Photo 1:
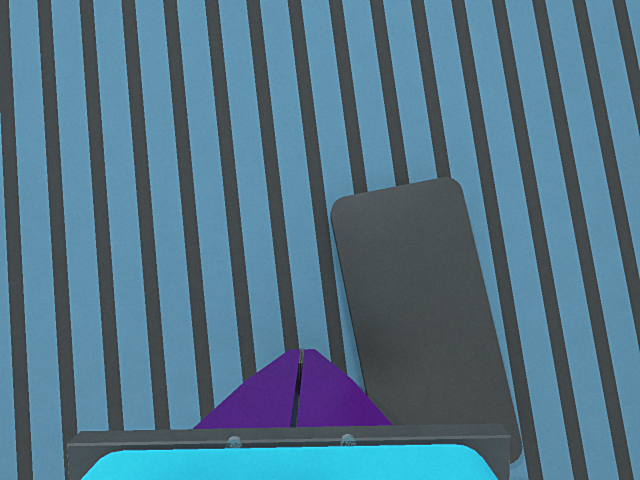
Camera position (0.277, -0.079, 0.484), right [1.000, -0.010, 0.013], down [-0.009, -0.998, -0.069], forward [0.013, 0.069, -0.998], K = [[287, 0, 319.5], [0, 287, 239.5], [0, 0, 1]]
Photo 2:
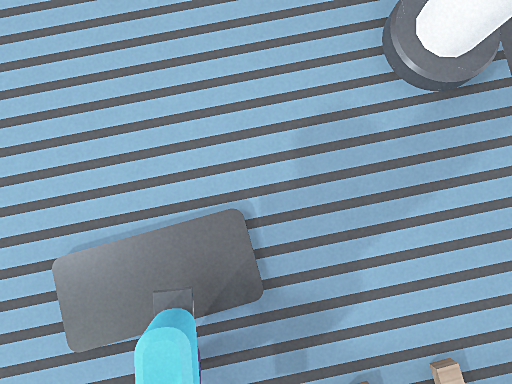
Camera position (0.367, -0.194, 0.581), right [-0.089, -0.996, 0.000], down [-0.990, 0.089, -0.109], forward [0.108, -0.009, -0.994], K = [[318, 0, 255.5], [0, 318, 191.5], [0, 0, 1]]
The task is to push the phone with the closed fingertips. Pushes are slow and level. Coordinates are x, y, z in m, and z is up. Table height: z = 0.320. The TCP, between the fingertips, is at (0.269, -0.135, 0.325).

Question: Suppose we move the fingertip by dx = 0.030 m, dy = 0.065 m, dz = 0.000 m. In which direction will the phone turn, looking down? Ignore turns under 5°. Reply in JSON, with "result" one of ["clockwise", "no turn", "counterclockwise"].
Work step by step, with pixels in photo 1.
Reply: The push goes from (302, 363) to (355, 243).
In photo 1, it goes mostly up.
The center of mass is at (421, 324).
The push's line passes left of the center of mass.
Pushing up, left of the center of mass, turns it clockwise.
Answer: {"result": "clockwise"}

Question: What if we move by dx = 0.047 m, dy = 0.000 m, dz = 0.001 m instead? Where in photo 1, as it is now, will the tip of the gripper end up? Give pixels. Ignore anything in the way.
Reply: (389, 362)
